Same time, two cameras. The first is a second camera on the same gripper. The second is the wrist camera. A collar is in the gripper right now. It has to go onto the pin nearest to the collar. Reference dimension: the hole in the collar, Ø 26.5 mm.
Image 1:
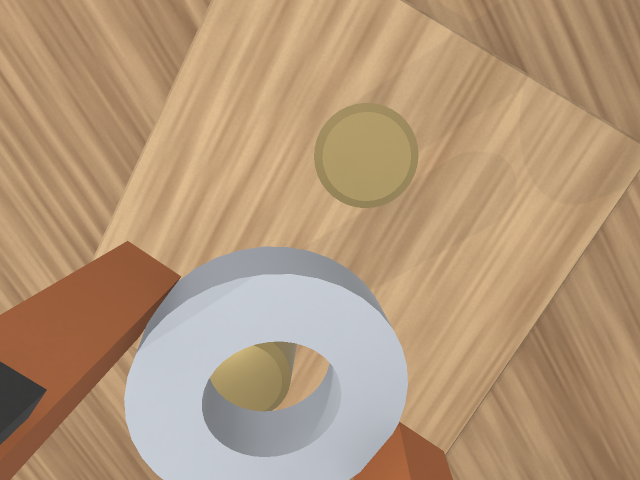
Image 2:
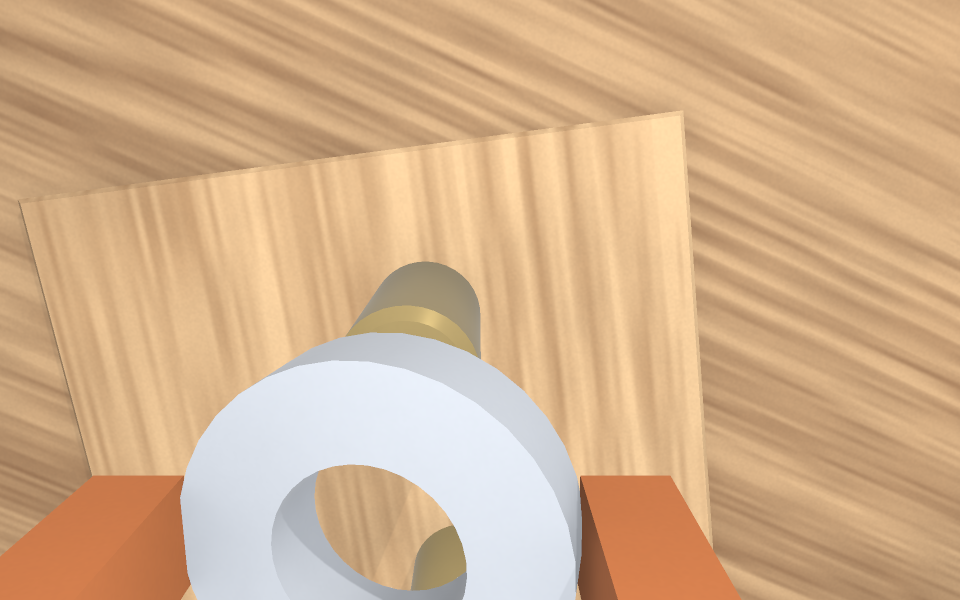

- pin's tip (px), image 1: [242, 380]
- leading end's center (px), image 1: [269, 360]
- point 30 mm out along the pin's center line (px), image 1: [212, 464]
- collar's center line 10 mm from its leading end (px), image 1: [272, 390]
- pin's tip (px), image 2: [406, 381]
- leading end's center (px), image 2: [399, 509]
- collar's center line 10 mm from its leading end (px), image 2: [375, 546]
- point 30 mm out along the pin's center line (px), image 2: [381, 463]
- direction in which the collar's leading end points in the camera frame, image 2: [0.21, -0.21, 0.95]
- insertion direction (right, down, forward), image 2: [0.00, -0.21, 0.98]
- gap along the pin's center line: 13.0 mm
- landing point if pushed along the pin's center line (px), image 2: [407, 469]
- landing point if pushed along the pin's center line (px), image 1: [277, 334]
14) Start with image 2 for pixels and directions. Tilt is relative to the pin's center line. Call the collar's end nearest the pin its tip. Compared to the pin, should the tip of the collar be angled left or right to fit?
Left.
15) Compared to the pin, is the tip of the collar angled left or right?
Right.
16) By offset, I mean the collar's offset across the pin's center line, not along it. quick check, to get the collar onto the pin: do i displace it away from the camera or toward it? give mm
toward the camera, 14.6 mm
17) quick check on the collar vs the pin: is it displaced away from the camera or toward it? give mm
away from the camera, 14.6 mm
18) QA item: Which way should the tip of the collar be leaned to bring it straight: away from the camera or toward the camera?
The tip should be leaned 3° away from the camera.
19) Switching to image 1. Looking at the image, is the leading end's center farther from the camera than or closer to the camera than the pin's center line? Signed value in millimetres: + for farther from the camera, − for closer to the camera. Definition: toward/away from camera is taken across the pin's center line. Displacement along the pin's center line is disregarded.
-14.4
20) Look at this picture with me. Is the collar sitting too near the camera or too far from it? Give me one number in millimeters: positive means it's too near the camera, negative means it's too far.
+14.4 mm
